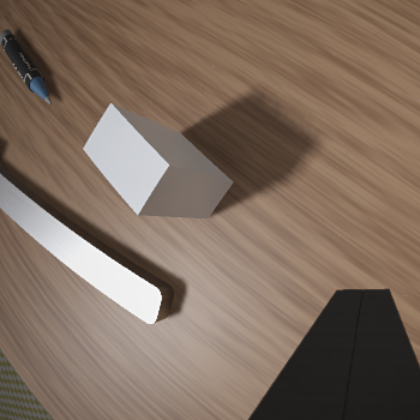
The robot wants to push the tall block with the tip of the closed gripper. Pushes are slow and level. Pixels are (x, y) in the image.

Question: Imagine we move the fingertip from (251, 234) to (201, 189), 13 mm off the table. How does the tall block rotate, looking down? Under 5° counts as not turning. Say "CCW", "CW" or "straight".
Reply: straight
